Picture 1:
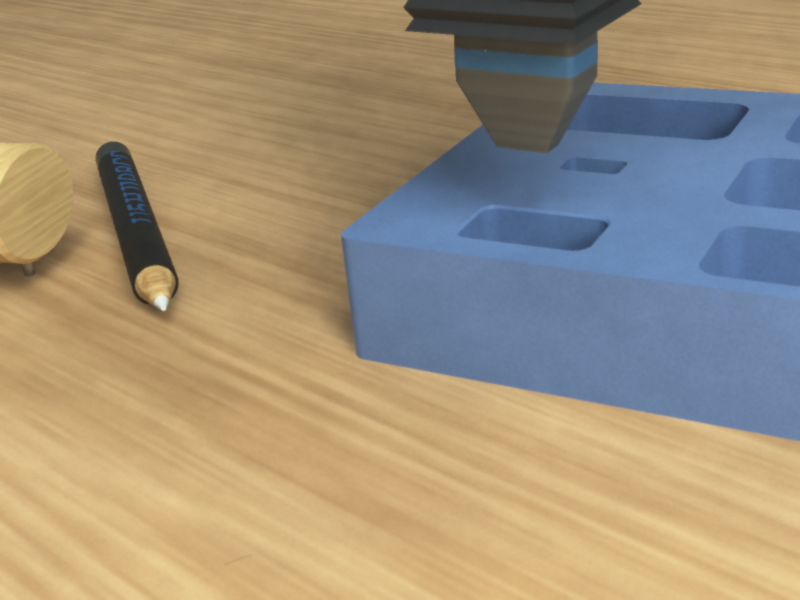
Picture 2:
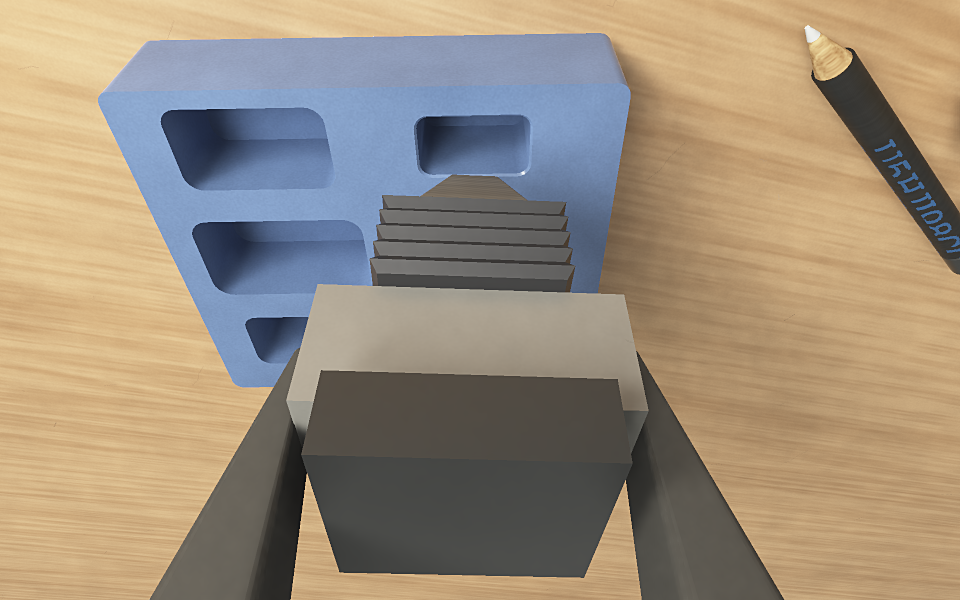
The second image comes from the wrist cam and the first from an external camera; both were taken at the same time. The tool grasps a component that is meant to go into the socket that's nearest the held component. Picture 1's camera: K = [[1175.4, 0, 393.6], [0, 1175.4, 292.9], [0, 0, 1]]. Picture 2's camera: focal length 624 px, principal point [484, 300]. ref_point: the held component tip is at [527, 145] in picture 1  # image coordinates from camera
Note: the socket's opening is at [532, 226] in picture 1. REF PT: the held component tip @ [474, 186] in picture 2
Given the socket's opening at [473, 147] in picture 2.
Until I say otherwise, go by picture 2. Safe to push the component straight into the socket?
Not yet. Twist the component 3° counterclockwise, as seen from its rear end. Then slide it straight in.
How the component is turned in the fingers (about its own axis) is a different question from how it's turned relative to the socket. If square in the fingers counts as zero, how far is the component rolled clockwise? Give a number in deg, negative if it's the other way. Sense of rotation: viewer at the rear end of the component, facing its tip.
0
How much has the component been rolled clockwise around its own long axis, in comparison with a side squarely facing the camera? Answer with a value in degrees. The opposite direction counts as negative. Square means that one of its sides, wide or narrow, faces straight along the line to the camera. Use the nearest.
1
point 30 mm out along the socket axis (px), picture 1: [526, 100]
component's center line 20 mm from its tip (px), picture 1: [525, 56]
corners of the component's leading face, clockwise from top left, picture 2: [450, 174], [498, 176], [497, 197], [449, 195]
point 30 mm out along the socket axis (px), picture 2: [474, 212]
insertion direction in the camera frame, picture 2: [-0.02, -0.71, 0.70]
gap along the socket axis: 19.9 mm
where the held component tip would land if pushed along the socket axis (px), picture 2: [473, 145]
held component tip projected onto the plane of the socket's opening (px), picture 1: [531, 227]
